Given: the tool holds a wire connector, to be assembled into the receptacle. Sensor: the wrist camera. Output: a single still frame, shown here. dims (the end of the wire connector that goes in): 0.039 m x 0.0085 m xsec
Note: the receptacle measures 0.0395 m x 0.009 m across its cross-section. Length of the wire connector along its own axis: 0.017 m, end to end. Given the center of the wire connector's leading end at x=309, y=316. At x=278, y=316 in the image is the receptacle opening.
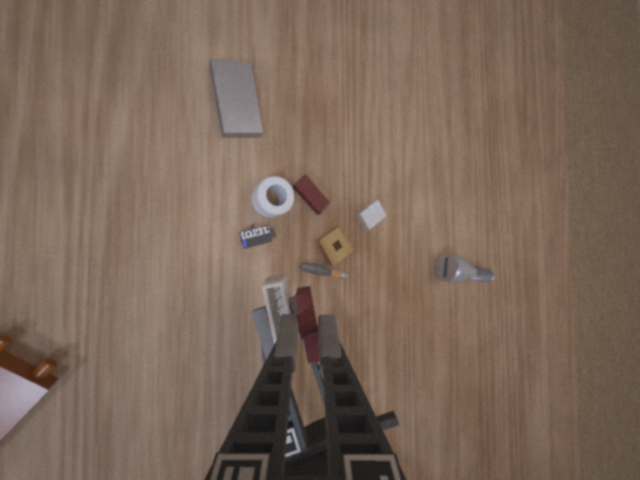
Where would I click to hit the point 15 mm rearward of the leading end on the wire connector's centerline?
x=309, y=326
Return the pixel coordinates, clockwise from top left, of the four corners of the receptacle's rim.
x=265, y=288, x=279, y=286, x=291, y=343, x=278, y=346
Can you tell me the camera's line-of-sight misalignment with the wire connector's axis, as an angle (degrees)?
21°
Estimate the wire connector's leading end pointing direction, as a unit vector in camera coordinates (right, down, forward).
[-0.02, -0.09, 1.00]
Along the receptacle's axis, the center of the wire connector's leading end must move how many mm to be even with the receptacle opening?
7.2 mm
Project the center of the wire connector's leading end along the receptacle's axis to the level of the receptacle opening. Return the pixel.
x=309, y=312
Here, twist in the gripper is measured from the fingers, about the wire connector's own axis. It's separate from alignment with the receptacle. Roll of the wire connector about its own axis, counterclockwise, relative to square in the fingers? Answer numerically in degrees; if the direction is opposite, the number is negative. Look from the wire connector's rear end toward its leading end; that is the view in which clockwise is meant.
11
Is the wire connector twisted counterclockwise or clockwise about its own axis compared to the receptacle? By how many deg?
Clockwise, 1°
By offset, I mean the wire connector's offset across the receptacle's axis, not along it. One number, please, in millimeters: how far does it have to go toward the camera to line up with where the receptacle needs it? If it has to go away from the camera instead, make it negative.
-5.0 mm
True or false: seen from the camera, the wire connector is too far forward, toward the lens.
True
